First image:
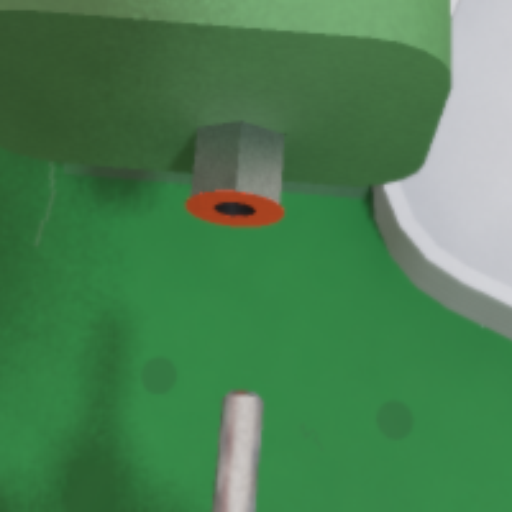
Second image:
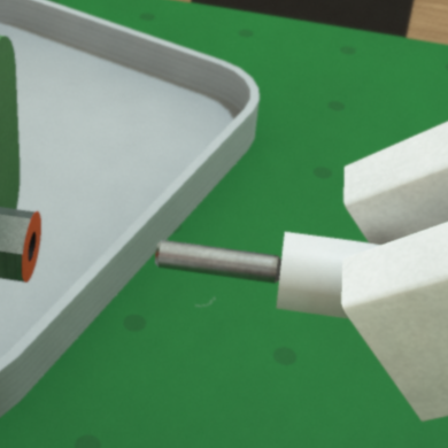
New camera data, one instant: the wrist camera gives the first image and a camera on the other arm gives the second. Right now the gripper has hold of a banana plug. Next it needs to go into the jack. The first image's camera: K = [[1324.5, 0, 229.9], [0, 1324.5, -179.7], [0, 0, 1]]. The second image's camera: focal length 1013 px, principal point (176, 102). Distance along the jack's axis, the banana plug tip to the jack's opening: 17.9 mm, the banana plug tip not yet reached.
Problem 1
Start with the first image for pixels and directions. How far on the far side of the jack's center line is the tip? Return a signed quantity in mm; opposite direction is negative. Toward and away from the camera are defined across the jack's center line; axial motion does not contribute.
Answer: 0
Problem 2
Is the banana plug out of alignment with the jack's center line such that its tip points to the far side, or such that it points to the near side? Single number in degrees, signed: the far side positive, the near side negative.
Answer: +1
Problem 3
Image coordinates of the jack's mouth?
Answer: (234, 209)
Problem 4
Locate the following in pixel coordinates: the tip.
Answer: (243, 394)
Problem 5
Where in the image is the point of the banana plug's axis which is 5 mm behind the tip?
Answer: (238, 450)
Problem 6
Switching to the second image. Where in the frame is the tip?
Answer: (156, 253)
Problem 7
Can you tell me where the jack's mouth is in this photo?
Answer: (31, 246)
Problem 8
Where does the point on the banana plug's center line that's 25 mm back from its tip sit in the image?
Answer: (330, 276)
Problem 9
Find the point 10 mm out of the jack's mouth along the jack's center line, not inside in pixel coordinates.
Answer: (99, 256)
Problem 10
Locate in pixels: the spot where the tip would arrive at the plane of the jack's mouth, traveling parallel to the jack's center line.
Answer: (35, 236)
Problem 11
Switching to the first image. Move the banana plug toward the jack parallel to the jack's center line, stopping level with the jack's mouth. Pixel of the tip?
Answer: (256, 210)
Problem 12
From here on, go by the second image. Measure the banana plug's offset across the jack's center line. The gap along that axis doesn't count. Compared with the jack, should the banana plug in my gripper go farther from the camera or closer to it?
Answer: It should go closer to the camera.
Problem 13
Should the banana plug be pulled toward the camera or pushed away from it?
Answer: pulled
